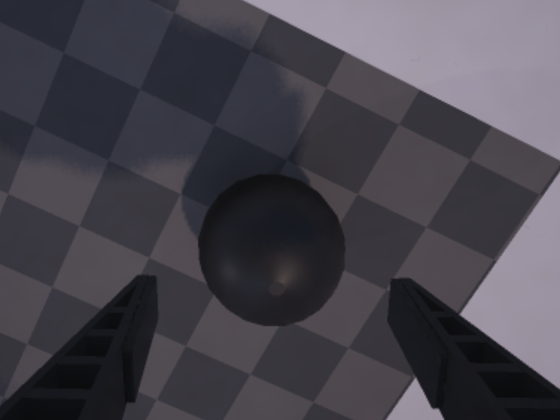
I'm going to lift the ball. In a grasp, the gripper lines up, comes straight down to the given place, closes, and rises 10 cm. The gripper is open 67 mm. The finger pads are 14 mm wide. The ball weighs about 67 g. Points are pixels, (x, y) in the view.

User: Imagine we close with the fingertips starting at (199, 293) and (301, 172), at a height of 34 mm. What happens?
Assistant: It's held firmly, and lifts cleanly.
